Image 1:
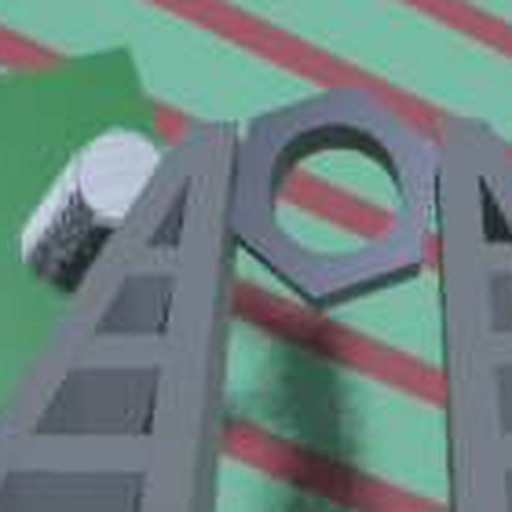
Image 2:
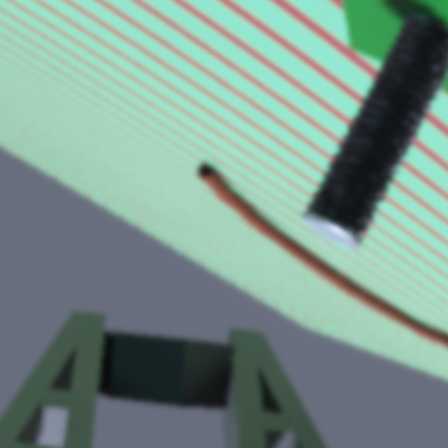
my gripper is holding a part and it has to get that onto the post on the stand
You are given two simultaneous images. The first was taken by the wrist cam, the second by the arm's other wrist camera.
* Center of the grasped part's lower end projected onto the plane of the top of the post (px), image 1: (255, 263)
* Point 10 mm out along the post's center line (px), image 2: (297, 294)
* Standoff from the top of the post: 24.2 mm
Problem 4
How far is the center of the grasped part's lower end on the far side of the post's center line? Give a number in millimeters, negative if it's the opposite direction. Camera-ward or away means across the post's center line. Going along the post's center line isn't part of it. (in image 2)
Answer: -9.3
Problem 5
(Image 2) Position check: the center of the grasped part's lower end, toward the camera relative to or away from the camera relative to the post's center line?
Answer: Toward
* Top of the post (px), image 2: (329, 233)
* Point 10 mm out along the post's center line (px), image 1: (145, 150)
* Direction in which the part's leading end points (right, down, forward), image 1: [-0.01, 0.25, 0.97]
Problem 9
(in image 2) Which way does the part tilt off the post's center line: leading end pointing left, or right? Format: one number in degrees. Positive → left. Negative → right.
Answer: 22
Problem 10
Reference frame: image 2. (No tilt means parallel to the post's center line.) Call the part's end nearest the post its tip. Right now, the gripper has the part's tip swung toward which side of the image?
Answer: Left
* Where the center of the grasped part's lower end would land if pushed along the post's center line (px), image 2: (253, 178)
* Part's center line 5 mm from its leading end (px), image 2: (163, 375)
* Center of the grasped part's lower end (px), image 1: (337, 209)
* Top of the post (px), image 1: (122, 176)
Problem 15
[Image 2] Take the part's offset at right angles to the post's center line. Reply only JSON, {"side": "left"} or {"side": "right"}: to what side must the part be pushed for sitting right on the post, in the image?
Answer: {"side": "right"}
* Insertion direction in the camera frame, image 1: [-0.39, 0.26, 0.89]
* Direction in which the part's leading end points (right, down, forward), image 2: [0.11, -0.99, 0.02]
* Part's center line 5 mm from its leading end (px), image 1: (335, 197)
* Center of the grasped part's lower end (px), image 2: (167, 337)
